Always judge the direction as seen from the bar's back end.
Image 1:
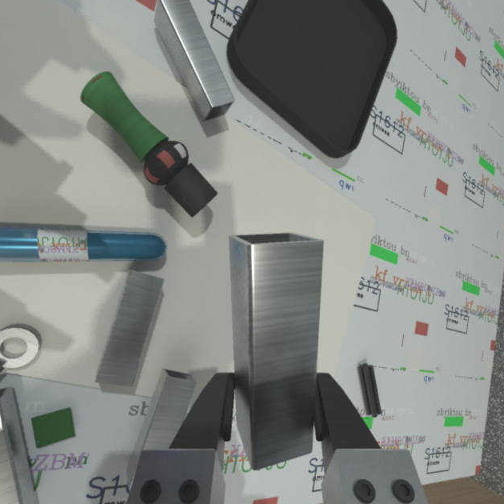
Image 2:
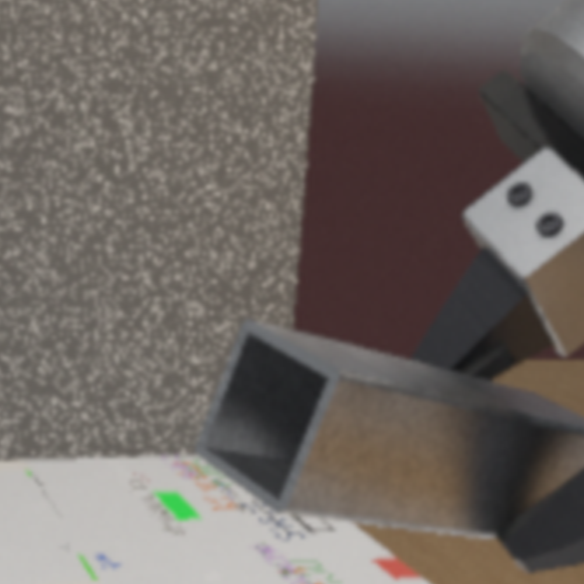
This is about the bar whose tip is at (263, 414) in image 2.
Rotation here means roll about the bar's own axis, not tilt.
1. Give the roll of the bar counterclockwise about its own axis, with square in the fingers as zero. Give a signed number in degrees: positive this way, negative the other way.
-19
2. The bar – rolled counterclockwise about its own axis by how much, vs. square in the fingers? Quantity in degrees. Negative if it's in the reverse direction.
-19
